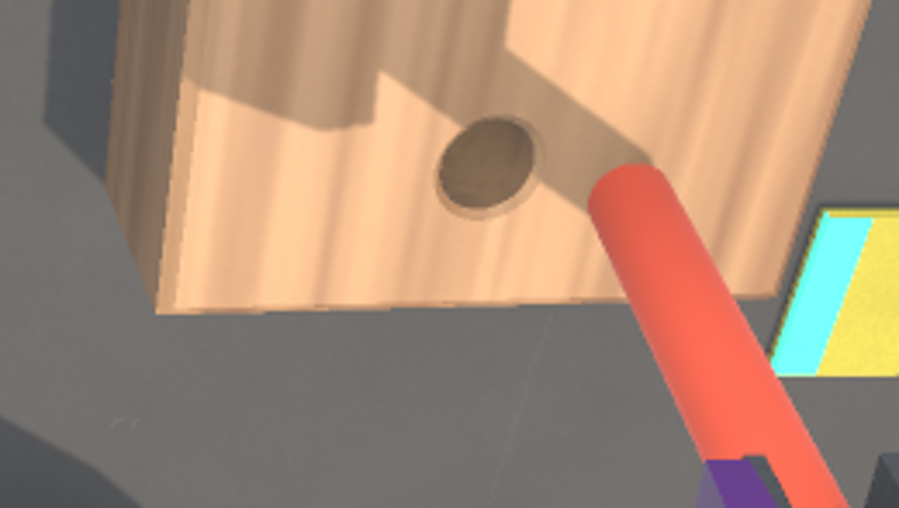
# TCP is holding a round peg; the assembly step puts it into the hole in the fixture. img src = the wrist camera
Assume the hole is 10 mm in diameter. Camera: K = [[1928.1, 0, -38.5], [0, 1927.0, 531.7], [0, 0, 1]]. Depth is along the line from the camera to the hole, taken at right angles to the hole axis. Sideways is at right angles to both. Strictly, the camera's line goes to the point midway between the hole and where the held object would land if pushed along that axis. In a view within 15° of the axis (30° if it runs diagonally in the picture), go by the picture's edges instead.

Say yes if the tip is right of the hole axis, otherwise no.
Yes
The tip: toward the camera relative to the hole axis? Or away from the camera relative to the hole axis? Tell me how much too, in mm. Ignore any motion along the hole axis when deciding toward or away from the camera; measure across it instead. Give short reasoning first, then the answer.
Tip at [629, 200], hole at [490, 168]
Gap along the axis ≈ 2.6 mm
Pushed straight in, it lands at [619, 189]
Its miss has a component of 96.8 px away from the camera
Scale that way ≈ 8.01 px/mm
Offset = 96.8 / 8.01 = 12.1 mm
=> Away, 12.1 mm
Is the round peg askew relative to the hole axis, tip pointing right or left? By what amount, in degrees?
Right, 7°
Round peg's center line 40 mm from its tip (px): [736, 410]
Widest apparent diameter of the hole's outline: 102 px
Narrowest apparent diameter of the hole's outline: 81 px
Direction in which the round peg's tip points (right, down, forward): [0.05, -0.59, 0.81]
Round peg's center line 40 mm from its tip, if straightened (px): [813, 409]
